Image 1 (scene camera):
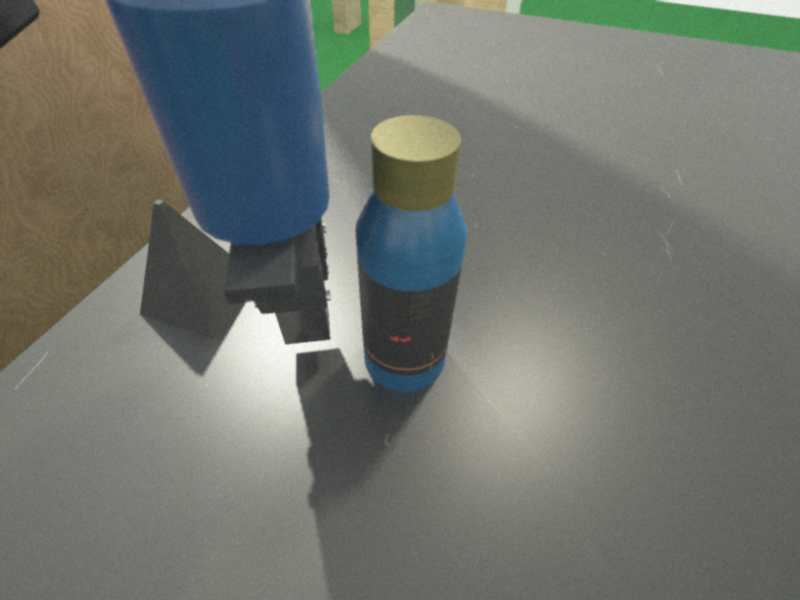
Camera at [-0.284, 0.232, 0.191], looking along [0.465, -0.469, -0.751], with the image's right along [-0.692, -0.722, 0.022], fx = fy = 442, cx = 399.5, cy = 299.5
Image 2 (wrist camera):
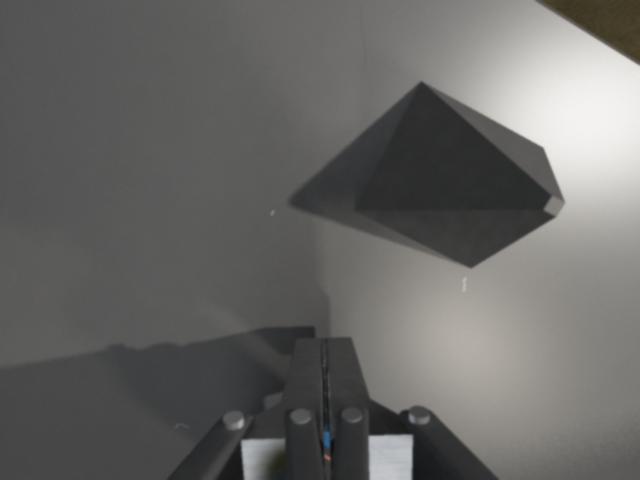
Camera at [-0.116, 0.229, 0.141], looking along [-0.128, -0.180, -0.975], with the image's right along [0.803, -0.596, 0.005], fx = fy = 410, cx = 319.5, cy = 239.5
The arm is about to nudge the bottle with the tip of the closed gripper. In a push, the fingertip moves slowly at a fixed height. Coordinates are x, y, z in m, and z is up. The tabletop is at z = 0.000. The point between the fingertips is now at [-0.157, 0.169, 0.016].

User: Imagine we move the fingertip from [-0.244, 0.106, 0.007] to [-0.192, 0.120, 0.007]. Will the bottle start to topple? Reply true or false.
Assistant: false
